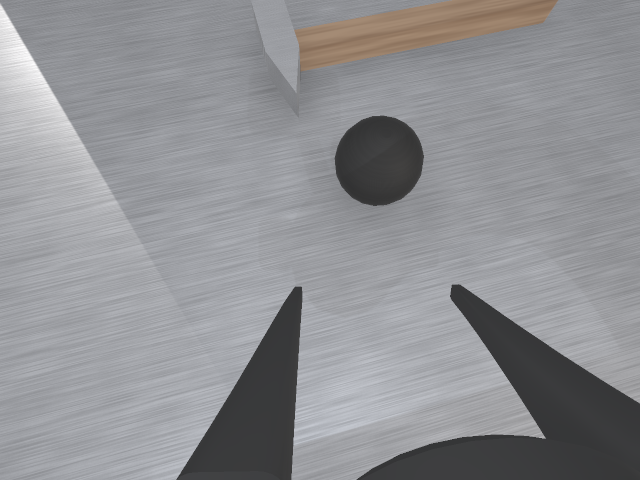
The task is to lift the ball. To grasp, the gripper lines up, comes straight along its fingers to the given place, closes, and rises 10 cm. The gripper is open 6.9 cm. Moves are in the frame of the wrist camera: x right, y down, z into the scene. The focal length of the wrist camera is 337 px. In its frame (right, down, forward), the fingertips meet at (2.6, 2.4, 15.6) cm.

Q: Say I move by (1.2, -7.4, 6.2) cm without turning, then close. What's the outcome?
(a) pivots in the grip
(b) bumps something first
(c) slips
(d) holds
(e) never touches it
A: d

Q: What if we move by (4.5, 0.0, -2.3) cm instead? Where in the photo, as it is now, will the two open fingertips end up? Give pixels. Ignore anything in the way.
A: (412, 302) and (586, 299)
